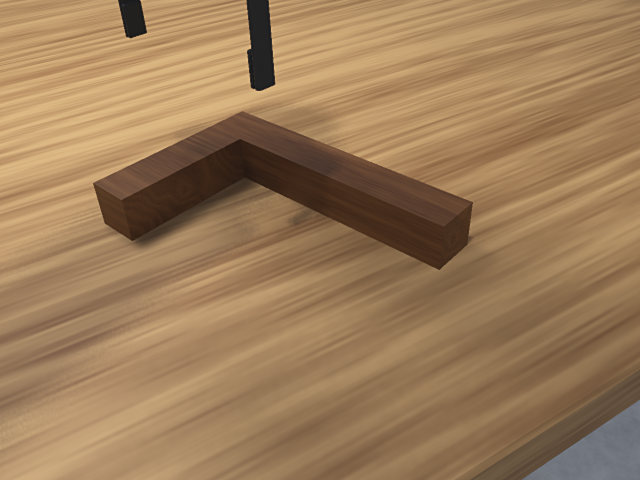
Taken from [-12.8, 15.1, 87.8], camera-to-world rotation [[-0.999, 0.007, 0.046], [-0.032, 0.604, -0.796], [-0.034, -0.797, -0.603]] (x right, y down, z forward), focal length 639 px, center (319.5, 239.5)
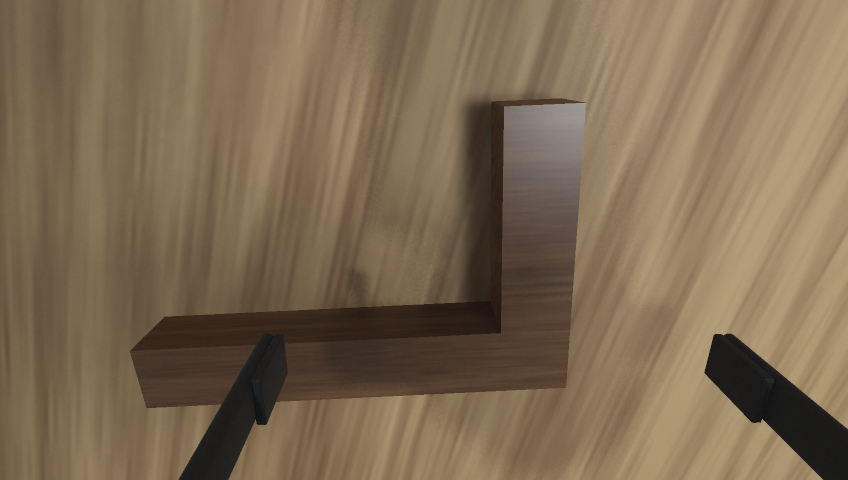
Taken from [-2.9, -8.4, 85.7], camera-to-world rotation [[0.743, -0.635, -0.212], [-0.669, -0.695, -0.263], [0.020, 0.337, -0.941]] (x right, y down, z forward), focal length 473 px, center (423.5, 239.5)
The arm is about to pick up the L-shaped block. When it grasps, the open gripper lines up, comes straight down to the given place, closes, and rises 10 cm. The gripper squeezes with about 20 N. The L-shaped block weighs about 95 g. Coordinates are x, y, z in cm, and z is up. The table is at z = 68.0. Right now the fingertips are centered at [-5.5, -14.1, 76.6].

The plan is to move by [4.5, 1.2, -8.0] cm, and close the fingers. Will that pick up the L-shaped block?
Yes.

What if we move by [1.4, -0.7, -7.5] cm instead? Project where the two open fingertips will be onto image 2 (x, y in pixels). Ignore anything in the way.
[377, 227] and [633, 228]

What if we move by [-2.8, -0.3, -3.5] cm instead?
[259, 349] and [567, 348]

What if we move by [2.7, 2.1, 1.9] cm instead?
[270, 238] and [845, 241]

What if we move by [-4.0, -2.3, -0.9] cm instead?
[259, 474] and [605, 472]

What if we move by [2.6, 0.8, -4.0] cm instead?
[363, 203] and [691, 205]
